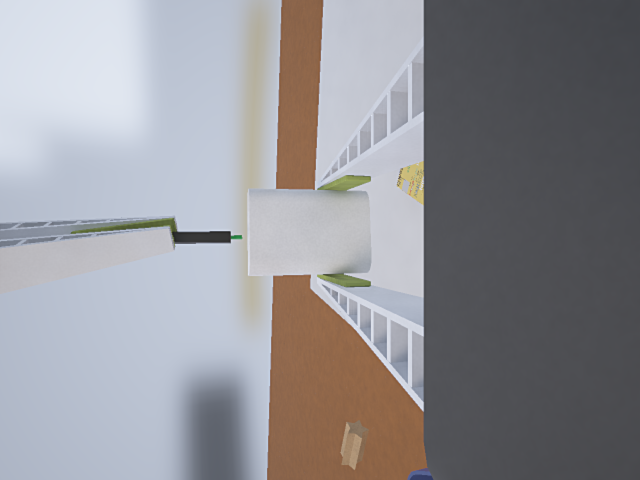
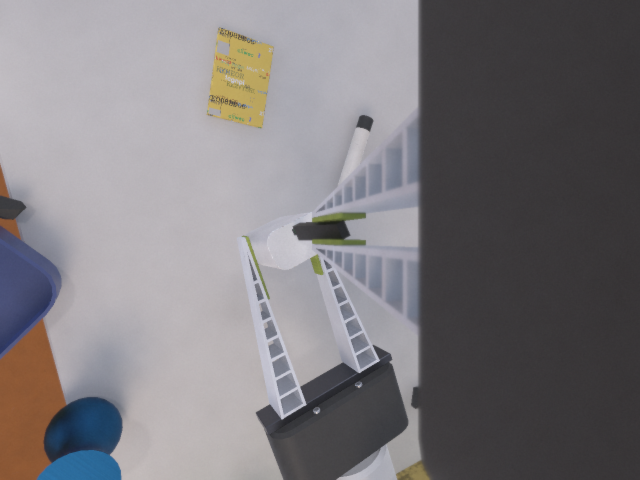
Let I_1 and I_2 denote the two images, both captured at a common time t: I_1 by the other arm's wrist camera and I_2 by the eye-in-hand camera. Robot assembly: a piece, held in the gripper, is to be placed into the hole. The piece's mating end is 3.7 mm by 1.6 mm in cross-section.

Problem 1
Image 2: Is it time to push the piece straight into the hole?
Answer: Yes. It's lined up and straight, so push it straight in.
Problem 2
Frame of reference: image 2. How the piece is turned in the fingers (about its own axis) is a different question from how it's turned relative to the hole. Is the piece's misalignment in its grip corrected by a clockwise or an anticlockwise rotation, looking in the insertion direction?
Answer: Clockwise
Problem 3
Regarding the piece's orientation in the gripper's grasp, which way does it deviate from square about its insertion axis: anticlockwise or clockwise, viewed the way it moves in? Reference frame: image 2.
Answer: Anticlockwise
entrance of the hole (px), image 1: [247, 237]
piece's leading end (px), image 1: [242, 237]
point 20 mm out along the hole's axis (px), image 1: [202, 237]
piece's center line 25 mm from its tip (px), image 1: [184, 237]
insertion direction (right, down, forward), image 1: [0.98, -0.01, 0.20]
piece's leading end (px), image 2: [296, 231]
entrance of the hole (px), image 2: [294, 231]
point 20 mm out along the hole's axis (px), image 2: [308, 231]
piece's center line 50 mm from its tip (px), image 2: [337, 230]
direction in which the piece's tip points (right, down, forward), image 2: [-0.42, -0.01, 0.91]
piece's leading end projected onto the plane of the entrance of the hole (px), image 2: [294, 231]
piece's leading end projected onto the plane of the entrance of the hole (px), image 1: [247, 237]
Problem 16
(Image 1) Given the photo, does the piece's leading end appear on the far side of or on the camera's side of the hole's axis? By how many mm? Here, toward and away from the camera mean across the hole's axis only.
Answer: far side, 0.1 mm
